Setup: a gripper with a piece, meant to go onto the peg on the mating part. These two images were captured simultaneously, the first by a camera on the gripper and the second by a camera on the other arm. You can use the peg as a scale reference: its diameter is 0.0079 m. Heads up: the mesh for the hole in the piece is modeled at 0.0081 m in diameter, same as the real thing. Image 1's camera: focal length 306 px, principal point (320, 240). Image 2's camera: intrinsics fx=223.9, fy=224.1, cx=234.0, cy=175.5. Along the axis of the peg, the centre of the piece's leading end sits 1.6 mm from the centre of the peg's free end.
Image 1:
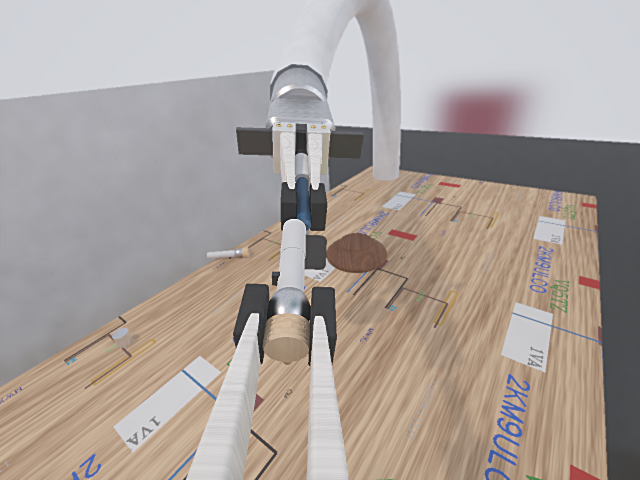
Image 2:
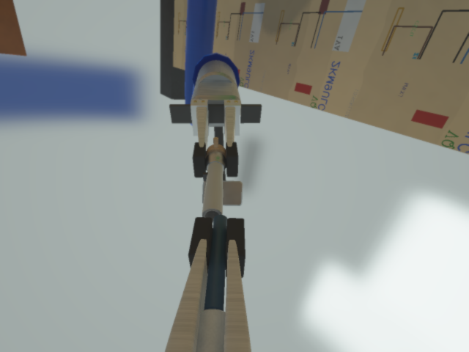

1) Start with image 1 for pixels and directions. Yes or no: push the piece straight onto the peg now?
No. Swing the piece's tail end 2° right, pivoting on its leading end. Move the piece 5.0 mm right and 0.8 mm away from the camera. Then guide it straight on.
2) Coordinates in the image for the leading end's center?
(294, 227)
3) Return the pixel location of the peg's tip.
(303, 227)
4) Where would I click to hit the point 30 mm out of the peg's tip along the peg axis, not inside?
(305, 266)
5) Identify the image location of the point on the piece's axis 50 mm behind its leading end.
(289, 300)
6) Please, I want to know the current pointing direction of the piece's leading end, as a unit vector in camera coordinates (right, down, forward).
[-0.03, -0.62, 0.78]
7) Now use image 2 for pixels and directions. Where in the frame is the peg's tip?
(220, 217)
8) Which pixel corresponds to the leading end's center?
(212, 215)
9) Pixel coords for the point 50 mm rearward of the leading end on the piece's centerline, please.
(215, 167)
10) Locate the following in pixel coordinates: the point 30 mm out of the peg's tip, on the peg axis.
(223, 184)
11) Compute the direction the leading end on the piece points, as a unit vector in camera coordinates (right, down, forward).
[0.03, 0.59, -0.80]
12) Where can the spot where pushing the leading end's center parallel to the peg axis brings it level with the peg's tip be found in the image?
(212, 218)
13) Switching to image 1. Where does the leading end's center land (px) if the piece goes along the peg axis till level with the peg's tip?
(294, 226)
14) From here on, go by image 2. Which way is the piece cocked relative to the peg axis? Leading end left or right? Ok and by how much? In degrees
Right, 2°
